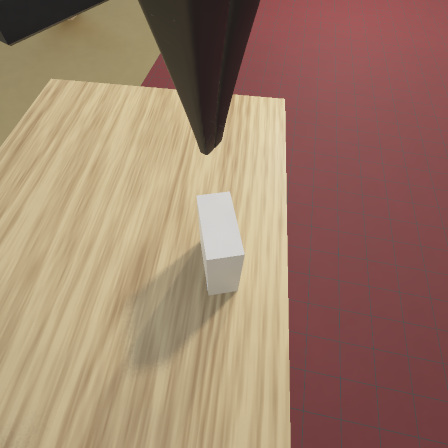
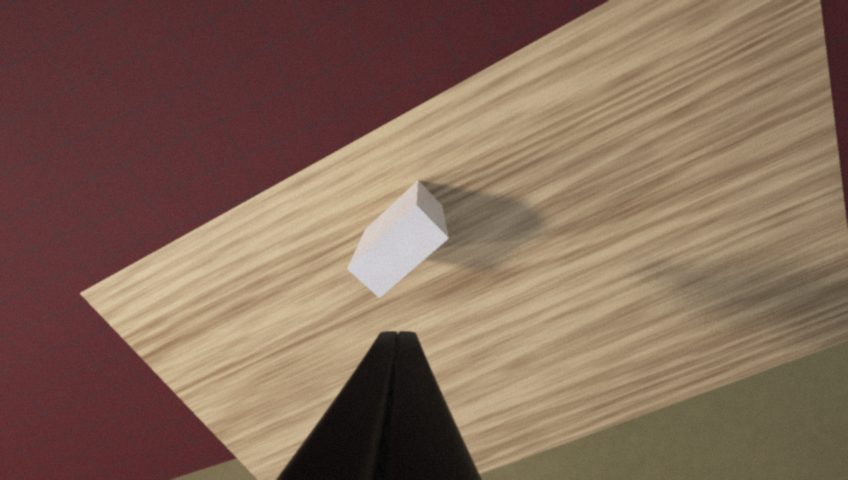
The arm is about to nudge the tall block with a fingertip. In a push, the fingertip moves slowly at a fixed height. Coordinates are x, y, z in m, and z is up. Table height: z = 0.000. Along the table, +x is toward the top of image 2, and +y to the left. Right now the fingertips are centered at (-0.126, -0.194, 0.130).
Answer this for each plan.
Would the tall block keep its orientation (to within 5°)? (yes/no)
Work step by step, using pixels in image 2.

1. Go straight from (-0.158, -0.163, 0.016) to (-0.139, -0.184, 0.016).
Center of mass: (400, 233)
Path: (363, 275) to (394, 247)
Looking along the push, its line passes 0.007 m right of the center of mass.
Pushing on the right turns it counterclockwise.
Answer: no
